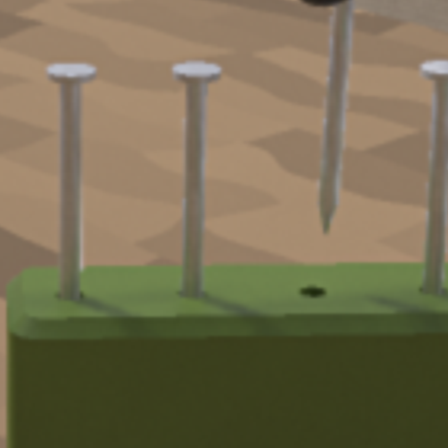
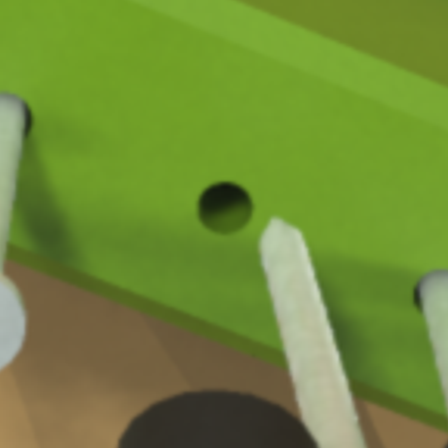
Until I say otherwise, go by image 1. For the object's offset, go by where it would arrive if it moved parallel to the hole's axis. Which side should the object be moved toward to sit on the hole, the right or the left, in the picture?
left
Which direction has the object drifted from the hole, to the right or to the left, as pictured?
It has drifted to the right.
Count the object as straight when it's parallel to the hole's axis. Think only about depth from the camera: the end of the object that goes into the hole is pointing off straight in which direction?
Toward the camera
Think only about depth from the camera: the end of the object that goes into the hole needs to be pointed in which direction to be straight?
Away from the camera
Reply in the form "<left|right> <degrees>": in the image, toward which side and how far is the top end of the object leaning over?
right 2
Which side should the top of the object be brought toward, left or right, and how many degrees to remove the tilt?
Left, 2°
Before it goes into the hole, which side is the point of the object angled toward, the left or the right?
It's angled toward the left.
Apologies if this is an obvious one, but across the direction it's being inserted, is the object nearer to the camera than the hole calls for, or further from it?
further
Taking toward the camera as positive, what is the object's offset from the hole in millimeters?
-3.2 mm
